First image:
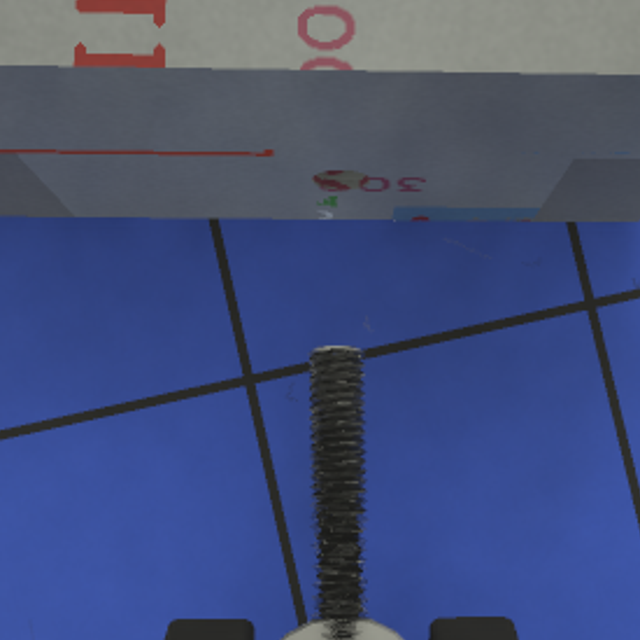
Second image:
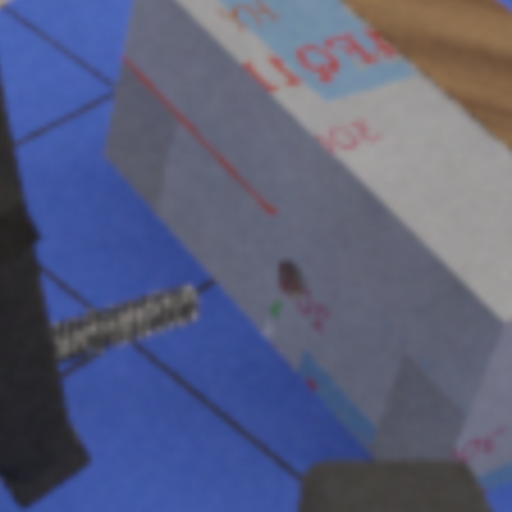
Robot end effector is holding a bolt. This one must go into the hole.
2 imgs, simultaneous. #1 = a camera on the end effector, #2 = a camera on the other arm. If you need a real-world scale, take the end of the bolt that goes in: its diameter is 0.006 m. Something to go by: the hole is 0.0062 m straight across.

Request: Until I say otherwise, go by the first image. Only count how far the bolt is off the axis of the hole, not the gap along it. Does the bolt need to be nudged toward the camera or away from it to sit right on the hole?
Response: Away from it
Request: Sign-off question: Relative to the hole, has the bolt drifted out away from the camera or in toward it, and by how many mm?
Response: In toward the camera, 2.2 mm
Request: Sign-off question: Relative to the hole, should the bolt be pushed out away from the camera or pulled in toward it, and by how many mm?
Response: Out away from the camera, 2.2 mm
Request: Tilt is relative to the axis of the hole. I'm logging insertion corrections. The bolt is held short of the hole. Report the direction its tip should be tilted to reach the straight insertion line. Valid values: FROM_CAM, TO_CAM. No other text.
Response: TO_CAM
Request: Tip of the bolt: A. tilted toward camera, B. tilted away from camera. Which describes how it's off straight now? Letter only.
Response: B
